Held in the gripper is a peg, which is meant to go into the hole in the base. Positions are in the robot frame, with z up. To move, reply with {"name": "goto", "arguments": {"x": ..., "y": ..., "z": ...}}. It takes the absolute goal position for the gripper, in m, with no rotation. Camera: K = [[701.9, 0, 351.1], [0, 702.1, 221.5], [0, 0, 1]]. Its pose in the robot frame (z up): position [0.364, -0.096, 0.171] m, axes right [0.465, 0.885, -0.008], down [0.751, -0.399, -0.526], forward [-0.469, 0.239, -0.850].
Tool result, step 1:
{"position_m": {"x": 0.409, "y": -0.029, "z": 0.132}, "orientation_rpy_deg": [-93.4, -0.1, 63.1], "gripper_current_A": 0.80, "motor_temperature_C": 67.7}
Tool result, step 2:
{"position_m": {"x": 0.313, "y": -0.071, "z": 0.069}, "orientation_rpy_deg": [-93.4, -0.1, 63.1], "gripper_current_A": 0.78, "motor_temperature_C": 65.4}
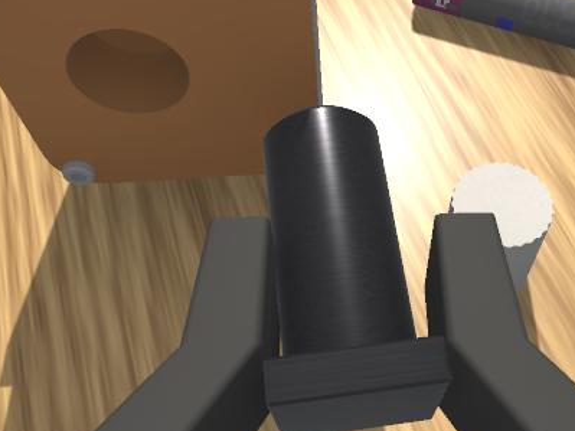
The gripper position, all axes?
{"x": 0.313, "y": -0.071, "z": 0.069}

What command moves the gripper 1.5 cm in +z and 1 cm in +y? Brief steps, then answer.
Now at {"x": 0.313, "y": -0.071, "z": 0.069}
Move by {"x": 0.000, "y": 0.010, "z": 0.015}
x: 0.313 + 0.000 = 0.313
y: -0.071 + 0.010 = -0.061
z: 0.069 + 0.015 = 0.084
Answer: {"name": "goto", "arguments": {"x": 0.313, "y": -0.061, "z": 0.084}}

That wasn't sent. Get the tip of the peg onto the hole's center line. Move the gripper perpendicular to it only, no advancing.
{"name": "goto", "arguments": {"x": 0.299, "y": -0.102, "z": 0.077}}
